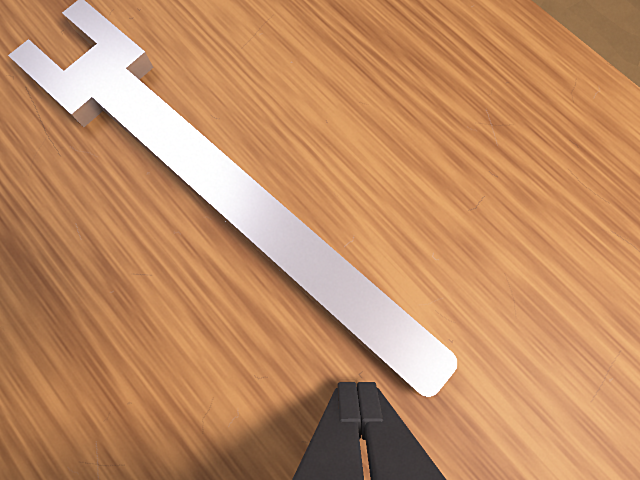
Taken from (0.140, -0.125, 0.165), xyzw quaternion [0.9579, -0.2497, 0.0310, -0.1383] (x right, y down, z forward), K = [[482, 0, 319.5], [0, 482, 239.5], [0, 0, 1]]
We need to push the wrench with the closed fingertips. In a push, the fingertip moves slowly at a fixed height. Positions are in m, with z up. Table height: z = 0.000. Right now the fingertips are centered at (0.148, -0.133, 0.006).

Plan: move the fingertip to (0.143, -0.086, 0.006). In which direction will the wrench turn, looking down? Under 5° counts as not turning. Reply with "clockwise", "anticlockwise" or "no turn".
no turn

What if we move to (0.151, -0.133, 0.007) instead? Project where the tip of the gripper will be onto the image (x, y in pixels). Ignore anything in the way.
(365, 386)

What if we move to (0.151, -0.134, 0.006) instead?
(366, 388)
